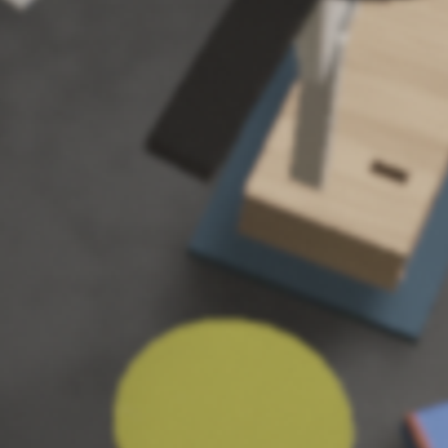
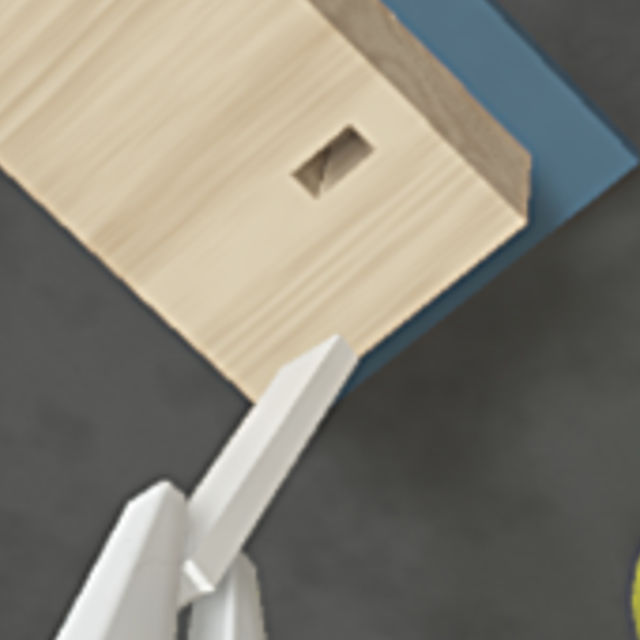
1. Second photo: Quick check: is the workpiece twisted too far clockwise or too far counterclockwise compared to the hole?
clockwise

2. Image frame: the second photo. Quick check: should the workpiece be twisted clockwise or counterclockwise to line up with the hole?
counterclockwise

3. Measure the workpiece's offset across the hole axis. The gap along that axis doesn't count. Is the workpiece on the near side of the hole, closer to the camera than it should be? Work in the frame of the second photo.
No

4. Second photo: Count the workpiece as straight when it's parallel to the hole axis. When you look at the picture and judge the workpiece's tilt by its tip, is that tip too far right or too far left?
The tip is too far right.

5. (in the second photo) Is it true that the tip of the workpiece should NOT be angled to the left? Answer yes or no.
no
